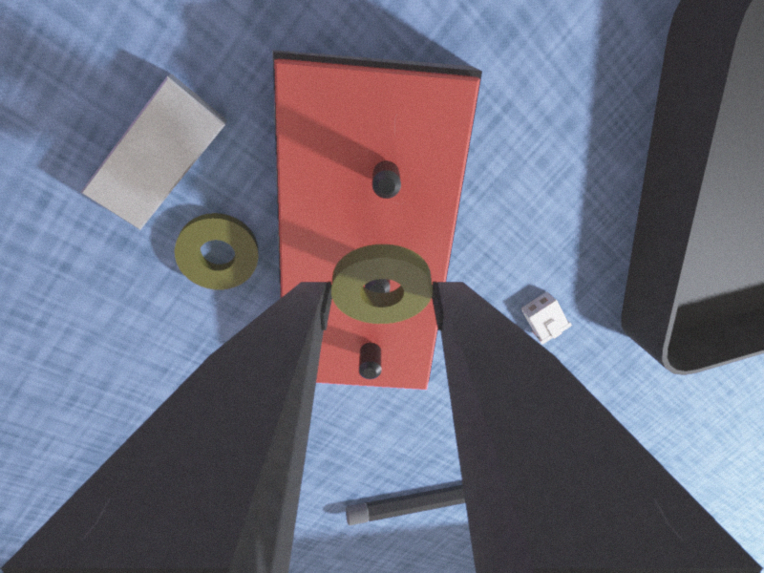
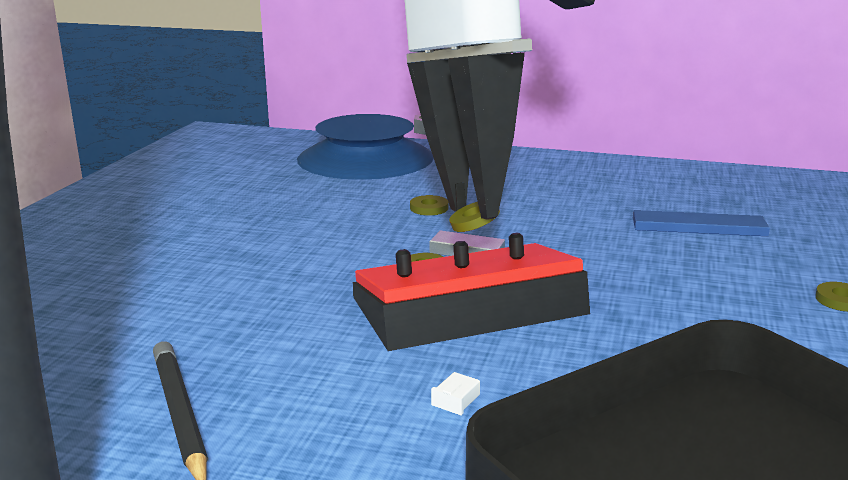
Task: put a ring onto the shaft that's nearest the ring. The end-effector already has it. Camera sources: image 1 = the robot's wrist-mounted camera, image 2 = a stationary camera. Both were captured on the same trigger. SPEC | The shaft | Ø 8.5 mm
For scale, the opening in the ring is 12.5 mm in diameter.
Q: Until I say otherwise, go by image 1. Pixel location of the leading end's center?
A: [381, 279]
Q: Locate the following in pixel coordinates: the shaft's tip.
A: [377, 290]
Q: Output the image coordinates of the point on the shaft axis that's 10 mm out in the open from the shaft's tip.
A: [377, 306]
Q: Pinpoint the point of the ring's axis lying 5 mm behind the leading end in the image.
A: [382, 292]
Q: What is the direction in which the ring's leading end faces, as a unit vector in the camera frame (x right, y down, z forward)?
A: [-0.02, -0.75, 0.66]
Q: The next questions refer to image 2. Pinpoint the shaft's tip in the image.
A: [460, 241]
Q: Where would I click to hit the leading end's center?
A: [476, 220]
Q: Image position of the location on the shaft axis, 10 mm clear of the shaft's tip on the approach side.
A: [459, 224]
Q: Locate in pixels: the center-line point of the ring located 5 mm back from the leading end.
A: [473, 212]
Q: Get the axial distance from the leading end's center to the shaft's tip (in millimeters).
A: 11.2 mm
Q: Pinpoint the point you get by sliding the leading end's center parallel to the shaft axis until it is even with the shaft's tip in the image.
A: [477, 239]
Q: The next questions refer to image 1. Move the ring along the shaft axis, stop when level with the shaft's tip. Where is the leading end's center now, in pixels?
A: [381, 262]
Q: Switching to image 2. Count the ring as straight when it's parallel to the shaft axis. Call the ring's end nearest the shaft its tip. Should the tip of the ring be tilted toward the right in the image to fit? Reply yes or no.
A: no
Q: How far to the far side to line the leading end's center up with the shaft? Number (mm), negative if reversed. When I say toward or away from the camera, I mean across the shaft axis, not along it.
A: -3.2
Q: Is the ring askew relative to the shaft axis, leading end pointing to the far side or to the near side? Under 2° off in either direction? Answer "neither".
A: Far side
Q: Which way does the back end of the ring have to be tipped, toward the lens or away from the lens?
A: Away from the lens
